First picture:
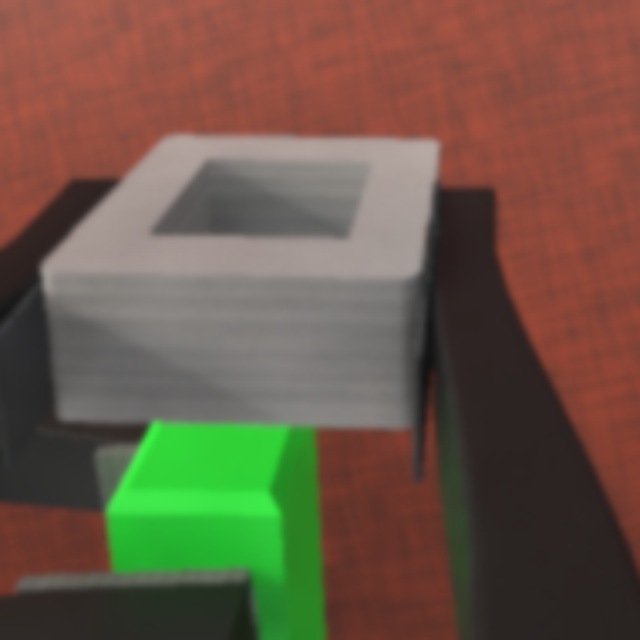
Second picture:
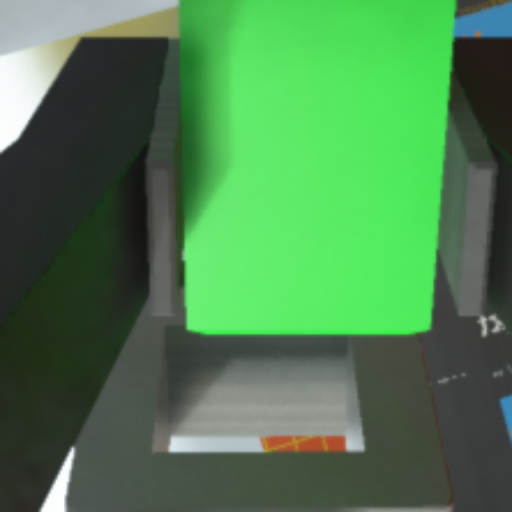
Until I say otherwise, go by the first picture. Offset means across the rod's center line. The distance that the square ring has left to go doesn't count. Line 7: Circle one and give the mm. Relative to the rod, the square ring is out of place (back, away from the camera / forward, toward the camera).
Forward, toward the camera, 8 mm

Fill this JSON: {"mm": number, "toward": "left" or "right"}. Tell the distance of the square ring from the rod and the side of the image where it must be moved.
{"mm": 9, "toward": "left"}

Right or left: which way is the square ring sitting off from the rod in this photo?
right

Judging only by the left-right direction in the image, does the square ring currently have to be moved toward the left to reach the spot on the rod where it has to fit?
Yes
